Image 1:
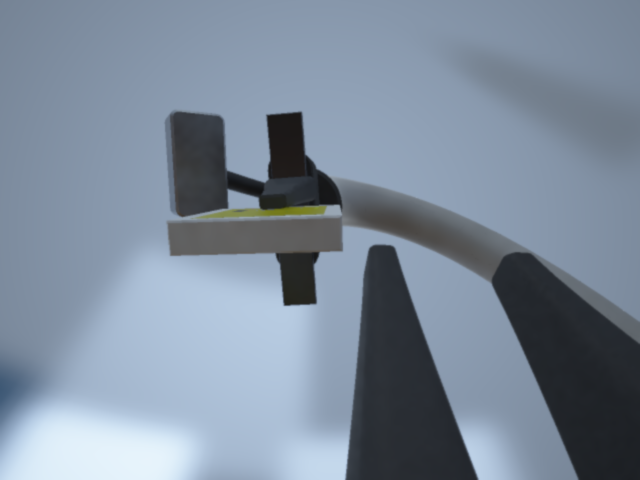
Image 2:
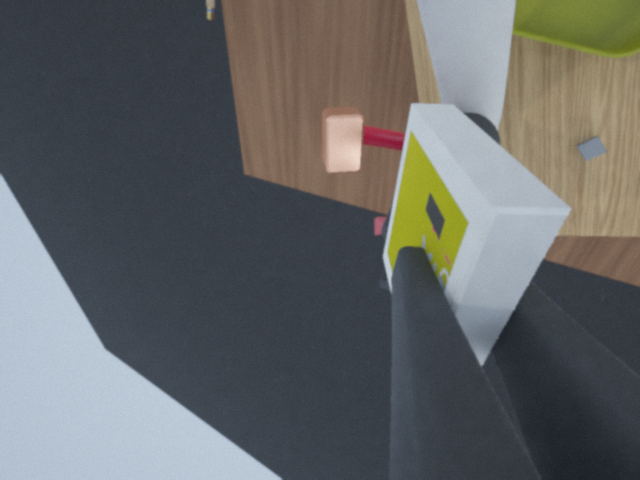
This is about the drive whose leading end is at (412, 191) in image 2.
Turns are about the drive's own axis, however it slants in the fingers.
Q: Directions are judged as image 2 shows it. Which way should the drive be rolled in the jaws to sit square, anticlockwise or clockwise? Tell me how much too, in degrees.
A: Clockwise, 2°

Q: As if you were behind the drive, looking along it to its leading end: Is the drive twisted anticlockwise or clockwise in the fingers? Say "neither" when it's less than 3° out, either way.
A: neither

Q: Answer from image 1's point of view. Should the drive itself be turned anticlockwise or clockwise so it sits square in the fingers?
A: Anticlockwise

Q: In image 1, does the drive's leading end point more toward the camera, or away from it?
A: Toward

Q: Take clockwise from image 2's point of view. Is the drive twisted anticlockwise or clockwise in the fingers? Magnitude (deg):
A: Anticlockwise, 2°
